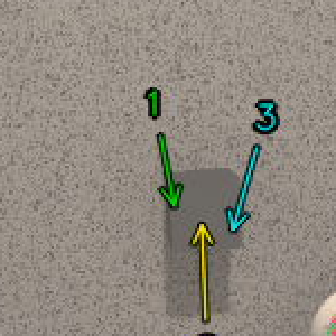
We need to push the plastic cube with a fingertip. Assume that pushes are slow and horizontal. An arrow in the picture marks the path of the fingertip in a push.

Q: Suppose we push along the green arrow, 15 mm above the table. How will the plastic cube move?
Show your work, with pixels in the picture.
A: The push goes from (160, 135) to (174, 205).
In the picture, it goes mostly down.
The center of mass is at (202, 208).
The push's line passes left of the center of mass.
Pushing down, left of the center of mass, turns it counterclockwise.
Answer: It slides, and turns counterclockwise by about 20° (seen from above).
